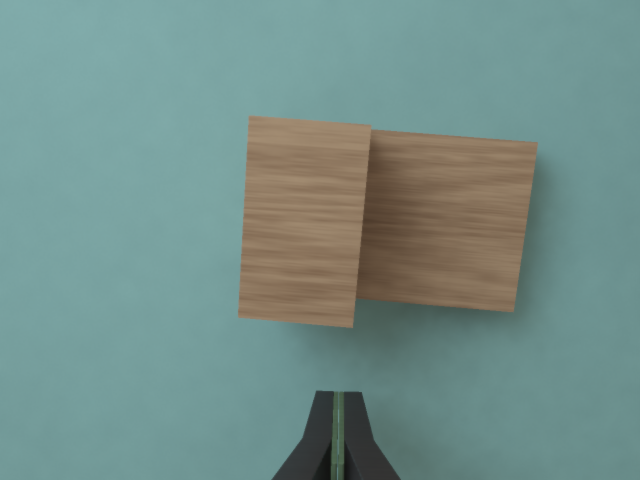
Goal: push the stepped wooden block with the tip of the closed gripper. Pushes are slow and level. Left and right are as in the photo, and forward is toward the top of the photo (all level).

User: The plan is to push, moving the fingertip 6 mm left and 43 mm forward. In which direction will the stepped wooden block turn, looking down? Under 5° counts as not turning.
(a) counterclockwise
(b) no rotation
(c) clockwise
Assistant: c
